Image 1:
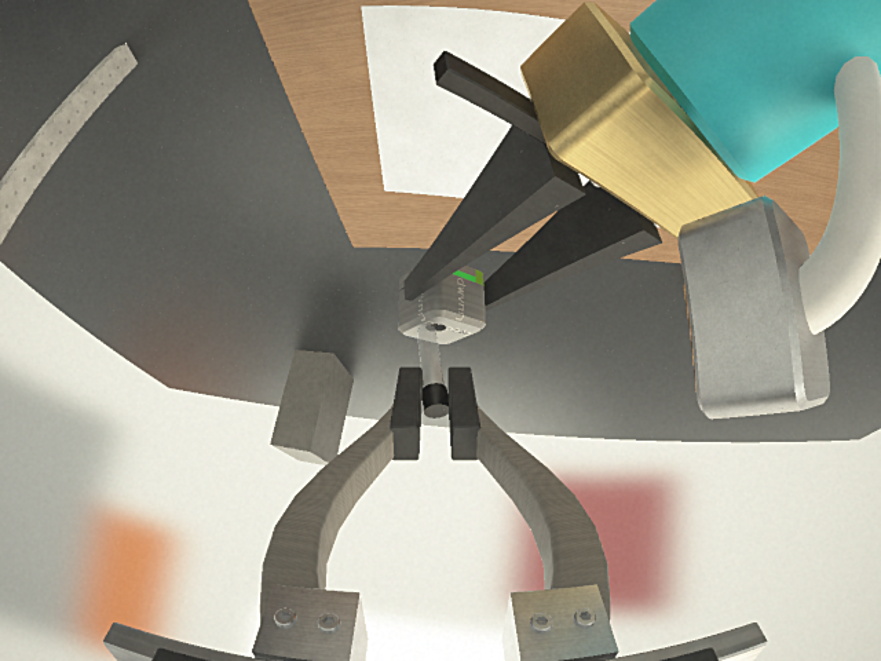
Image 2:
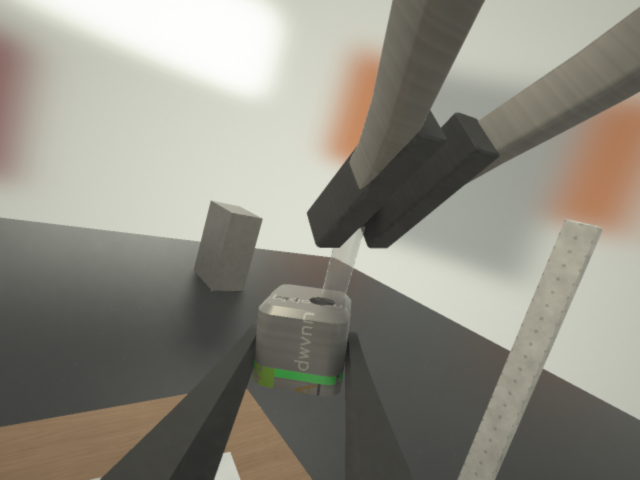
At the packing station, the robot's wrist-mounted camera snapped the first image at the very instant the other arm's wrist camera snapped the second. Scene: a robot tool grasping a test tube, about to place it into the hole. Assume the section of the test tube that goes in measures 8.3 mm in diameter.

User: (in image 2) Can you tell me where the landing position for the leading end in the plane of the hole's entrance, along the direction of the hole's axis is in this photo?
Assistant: [332, 300]
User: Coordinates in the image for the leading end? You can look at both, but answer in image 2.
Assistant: [333, 296]
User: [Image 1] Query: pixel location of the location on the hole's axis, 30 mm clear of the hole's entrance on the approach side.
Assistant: [436, 396]
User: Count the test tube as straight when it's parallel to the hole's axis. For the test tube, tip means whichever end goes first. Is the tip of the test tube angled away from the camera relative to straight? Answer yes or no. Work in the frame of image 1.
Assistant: yes
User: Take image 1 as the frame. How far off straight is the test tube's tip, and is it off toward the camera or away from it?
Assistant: 21.0°, away from the camera
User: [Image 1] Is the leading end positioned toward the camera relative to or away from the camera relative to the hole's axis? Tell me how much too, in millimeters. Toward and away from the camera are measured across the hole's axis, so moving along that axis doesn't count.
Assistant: toward, 0.4 mm
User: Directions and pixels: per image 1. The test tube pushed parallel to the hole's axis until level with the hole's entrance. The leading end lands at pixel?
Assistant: [426, 327]
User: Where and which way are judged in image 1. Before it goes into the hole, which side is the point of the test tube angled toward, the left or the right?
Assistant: It's angled toward the left.
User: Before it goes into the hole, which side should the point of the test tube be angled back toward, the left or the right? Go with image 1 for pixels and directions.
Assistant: It should be angled back toward the right.
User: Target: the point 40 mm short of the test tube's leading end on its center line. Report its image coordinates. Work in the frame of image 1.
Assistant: [436, 410]
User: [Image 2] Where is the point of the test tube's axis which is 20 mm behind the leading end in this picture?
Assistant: [345, 248]
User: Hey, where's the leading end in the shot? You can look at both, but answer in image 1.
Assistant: [426, 330]
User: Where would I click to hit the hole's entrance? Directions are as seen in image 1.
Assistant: [435, 327]
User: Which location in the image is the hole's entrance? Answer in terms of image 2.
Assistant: [322, 301]
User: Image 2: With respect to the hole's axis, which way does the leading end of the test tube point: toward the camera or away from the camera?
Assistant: away
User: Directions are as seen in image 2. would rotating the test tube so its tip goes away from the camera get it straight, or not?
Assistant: no
